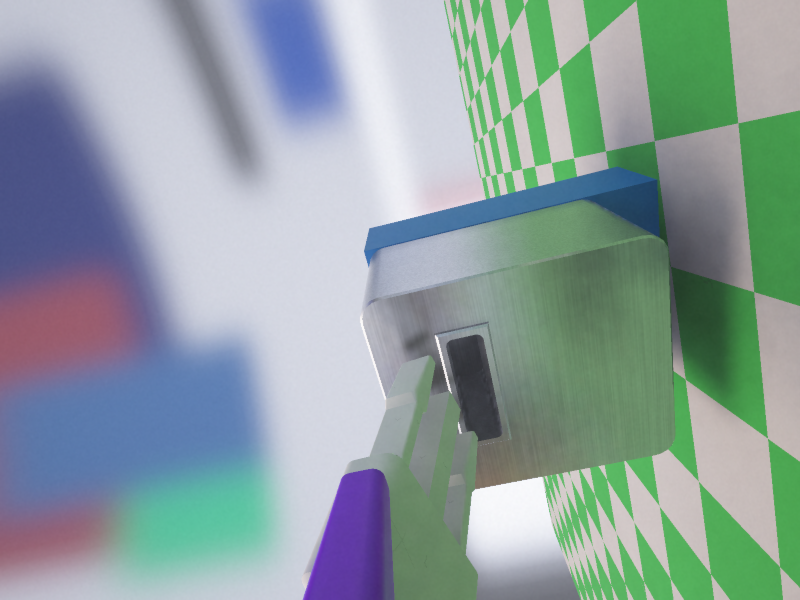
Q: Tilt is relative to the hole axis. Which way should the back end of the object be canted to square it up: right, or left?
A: It should be canted right.
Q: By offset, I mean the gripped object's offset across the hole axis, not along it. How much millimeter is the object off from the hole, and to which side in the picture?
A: 7 mm to the left
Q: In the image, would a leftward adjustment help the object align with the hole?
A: No
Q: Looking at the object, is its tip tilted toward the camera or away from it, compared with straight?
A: toward
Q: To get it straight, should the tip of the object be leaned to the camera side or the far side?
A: Lean it 3° to the far side.
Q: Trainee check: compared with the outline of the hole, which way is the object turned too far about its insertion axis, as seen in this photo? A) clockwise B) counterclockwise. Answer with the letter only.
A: B
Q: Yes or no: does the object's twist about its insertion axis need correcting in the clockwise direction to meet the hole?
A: Yes
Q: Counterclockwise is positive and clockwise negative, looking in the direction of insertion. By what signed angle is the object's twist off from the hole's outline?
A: +14°
